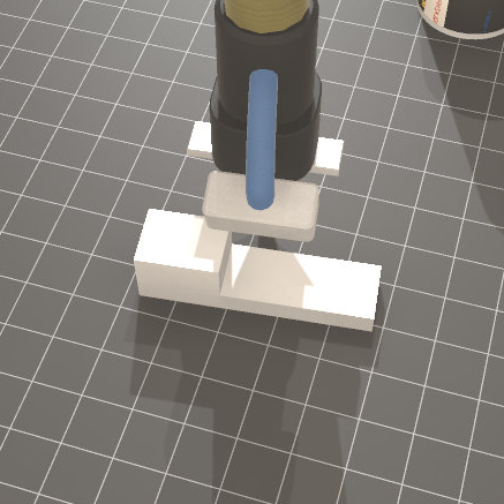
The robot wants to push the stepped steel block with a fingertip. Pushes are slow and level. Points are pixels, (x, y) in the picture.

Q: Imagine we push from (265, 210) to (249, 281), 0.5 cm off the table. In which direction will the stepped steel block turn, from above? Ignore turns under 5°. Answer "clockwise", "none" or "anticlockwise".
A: clockwise
